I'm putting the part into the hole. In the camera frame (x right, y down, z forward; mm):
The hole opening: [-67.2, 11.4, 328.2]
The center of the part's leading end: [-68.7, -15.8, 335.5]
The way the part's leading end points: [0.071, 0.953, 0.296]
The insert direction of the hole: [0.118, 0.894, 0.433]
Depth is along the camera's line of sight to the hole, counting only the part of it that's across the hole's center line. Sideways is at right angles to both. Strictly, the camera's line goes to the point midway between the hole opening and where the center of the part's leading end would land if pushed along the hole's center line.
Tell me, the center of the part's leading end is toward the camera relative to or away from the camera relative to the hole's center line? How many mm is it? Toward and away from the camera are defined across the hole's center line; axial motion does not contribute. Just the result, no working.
away, 17.5 mm

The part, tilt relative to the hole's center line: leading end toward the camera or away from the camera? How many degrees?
toward, 7.5°

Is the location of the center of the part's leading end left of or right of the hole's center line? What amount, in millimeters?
right, 6.0 mm

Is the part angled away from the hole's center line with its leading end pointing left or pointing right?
left
